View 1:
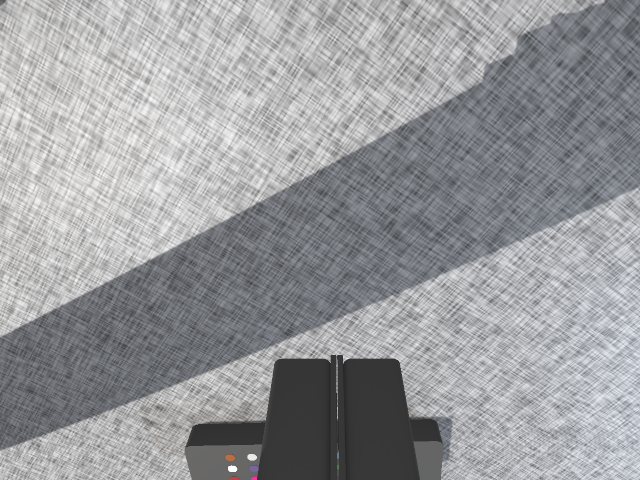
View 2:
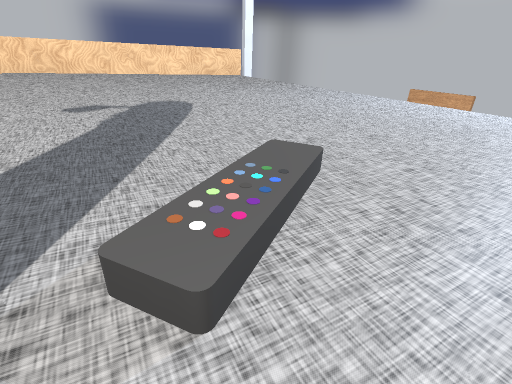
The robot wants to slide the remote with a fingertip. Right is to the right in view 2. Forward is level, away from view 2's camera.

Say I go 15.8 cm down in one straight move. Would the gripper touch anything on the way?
No
